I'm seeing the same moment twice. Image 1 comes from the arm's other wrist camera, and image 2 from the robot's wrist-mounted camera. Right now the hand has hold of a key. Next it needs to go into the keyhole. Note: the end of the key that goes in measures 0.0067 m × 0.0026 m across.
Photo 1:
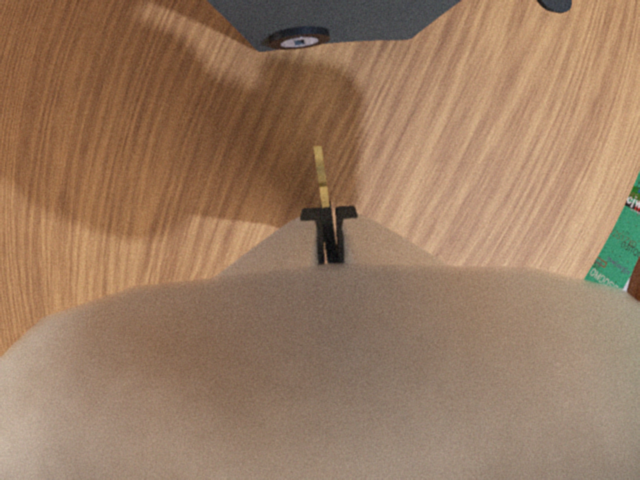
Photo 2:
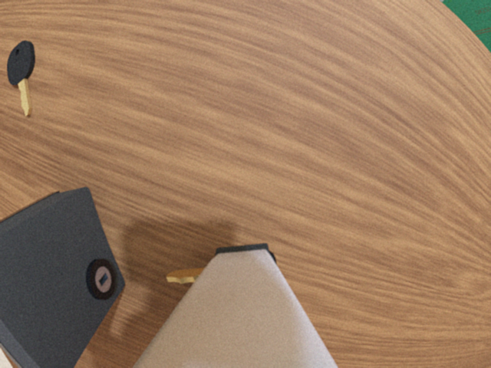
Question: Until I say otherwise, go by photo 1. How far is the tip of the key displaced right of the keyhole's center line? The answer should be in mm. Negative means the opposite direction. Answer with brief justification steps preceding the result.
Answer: Tip at [317, 146], keyhole at [299, 42]
Gap along the axis ≈ 37.3 mm
Pushed straight in, it lands at [304, 40]
Its miss has a component of 5.2 px right
Scale that way ≈ 2.99 px/mm
Offset = 5.2 / 2.99 = 1.7 mm
Final answer: 1.7
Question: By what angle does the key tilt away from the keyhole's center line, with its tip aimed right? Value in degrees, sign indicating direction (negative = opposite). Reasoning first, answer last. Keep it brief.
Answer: Tip at [317, 146]
30 mm back along its center line: [328, 227]
If it were straight, that would be at [326, 228]
The difference has a component of 2.2 px right
At about 2.73 px/mm, that's 2.2 / 2.73 = 0.8 mm
Its tail end leans asin(0.8 / 30) = 2° that way, so its tip points left
Final answer: -2
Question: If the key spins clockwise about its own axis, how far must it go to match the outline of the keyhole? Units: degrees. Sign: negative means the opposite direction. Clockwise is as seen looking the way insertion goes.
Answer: 1
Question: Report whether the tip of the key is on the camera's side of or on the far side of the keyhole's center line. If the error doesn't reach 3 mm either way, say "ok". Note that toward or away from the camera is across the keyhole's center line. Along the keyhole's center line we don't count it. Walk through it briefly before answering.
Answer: Photo 1: tip at [317, 146], keyhole at [299, 42]
Photo 2: tip at [167, 278], keyhole at [103, 279]
Let g be the gap along the axis, d the offset away from photo 1's camera, and s the offset to the right in photo 1
s ≈ 1.7 mm
In photo 1 it looks 35.7 mm out along the axis: 0.97 g + 0.24 d = 35.7
In photo 2 it looks -0.3 mm across the axis (down is positive): -0.58 d - 0.82 s = -0.3
Solving: g = 37.3 mm, d = -1.9 mm
Final answer: ok
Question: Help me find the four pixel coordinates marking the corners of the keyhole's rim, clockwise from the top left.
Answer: [293, 40], [303, 39], [304, 44], [295, 45]
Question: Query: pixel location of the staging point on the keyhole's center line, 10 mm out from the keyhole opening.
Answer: [302, 69]
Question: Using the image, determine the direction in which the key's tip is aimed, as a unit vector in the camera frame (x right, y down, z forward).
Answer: [-0.14, -0.91, -0.39]
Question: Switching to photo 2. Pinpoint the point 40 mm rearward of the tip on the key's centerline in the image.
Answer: [262, 267]
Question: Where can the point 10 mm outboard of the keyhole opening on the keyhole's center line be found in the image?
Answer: [119, 279]
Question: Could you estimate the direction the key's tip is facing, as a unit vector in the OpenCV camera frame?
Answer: [-0.98, 0.17, 0.10]
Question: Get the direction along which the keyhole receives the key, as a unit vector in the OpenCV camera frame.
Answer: [-0.98, 0.15, 0.09]
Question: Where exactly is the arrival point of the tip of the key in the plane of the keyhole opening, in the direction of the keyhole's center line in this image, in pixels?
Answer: [100, 278]
